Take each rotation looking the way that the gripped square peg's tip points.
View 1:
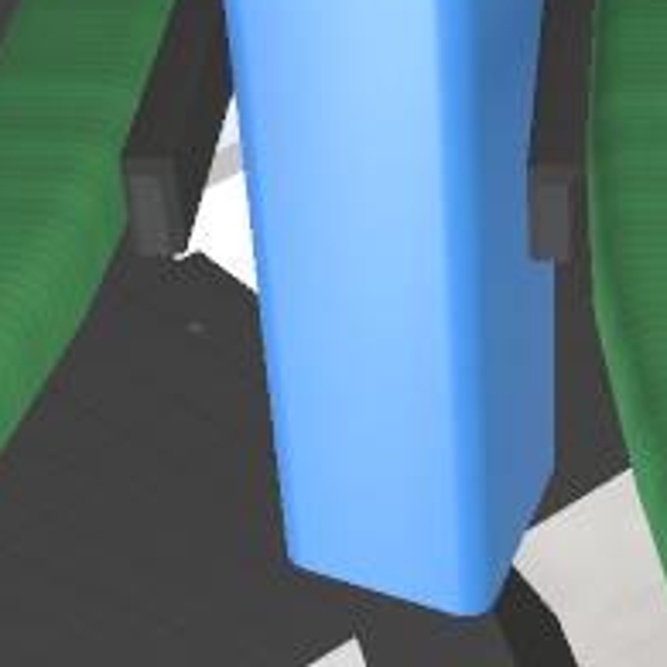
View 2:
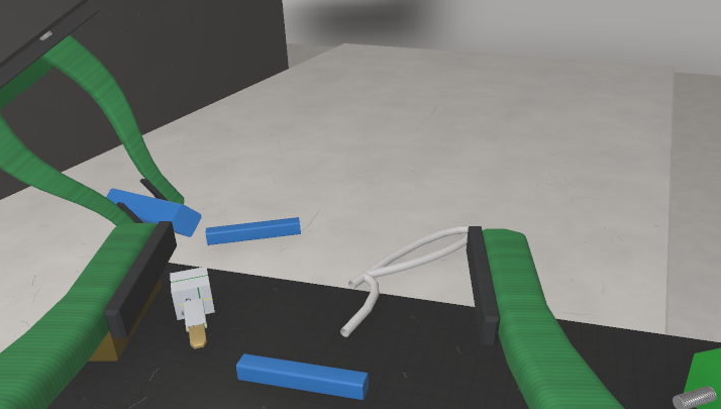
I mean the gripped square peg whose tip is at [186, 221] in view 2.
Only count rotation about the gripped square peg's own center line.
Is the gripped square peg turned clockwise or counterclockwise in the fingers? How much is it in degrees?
Clockwise, 17°

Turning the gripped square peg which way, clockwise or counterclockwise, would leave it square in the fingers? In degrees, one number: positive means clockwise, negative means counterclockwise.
-17

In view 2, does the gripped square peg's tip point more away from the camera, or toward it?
Toward
